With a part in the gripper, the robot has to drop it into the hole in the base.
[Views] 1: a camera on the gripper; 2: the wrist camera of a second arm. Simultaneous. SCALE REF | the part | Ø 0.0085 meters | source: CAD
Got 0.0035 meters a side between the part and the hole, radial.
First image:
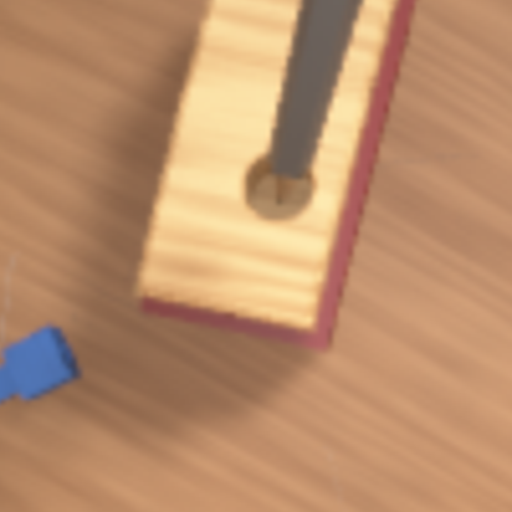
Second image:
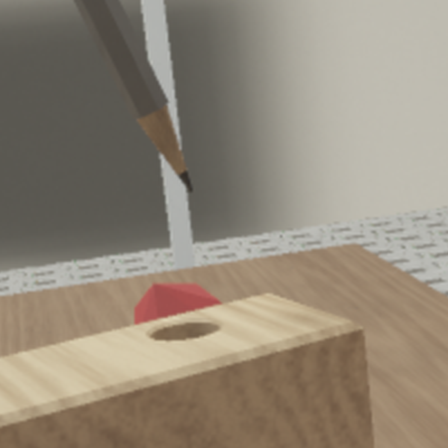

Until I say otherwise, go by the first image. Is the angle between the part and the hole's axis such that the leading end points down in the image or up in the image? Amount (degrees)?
down, 18°
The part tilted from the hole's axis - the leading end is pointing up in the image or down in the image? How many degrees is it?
down, 18°
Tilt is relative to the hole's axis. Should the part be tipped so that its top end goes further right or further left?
left
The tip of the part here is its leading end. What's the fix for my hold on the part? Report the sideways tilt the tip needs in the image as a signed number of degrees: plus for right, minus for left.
9°
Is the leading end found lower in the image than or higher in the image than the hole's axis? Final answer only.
lower
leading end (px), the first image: (279, 203)
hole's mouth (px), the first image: (278, 186)
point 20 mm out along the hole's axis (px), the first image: (272, 172)
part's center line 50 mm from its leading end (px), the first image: (312, 72)
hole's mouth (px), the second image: (185, 329)
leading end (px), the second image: (191, 191)
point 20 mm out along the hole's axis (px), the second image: (173, 238)
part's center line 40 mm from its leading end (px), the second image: (106, 19)
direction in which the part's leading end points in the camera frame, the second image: [0.41, 0.87, 0.29]
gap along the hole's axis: 28.6 mm
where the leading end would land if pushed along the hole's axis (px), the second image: (206, 319)
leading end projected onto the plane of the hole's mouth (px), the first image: (286, 219)
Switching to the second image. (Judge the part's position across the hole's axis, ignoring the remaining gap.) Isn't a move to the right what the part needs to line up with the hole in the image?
No
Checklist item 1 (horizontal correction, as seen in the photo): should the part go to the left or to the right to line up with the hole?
Left
